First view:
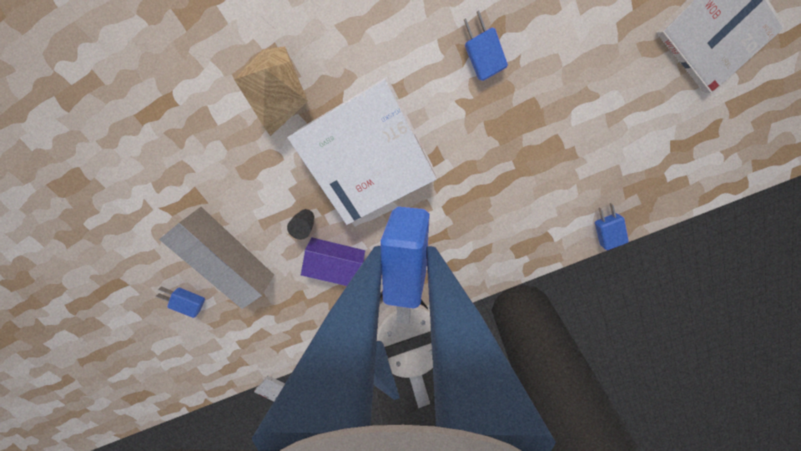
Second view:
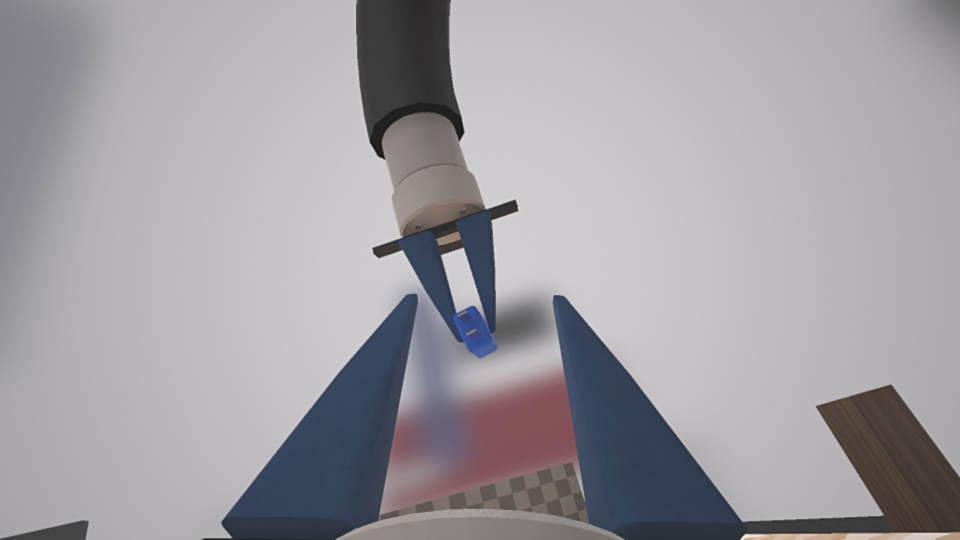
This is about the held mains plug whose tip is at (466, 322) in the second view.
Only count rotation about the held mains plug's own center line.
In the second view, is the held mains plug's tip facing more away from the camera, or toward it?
toward
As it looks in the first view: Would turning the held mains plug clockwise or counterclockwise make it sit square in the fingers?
counterclockwise
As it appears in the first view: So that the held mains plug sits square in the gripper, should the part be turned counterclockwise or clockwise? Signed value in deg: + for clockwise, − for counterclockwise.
-10
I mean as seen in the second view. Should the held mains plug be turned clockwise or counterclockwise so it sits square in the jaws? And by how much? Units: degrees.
clockwise, 10 deg
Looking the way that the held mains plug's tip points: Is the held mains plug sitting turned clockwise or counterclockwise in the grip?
clockwise
